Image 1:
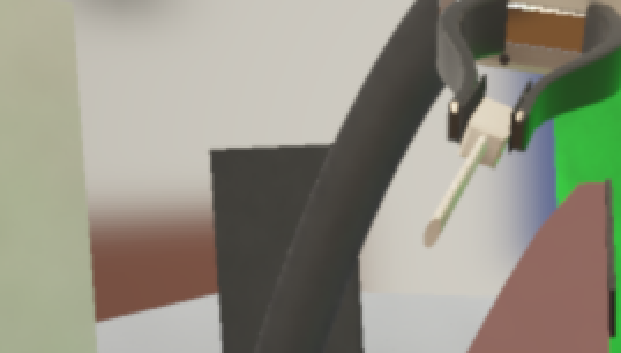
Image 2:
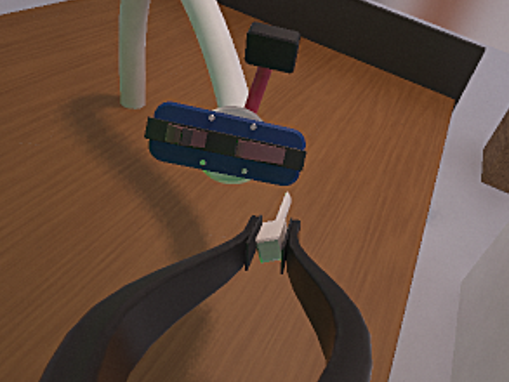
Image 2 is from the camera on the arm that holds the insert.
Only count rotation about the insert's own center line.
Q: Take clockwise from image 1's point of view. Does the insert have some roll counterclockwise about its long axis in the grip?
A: no
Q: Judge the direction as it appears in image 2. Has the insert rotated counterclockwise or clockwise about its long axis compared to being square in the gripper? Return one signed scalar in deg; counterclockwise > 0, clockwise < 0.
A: +16.0
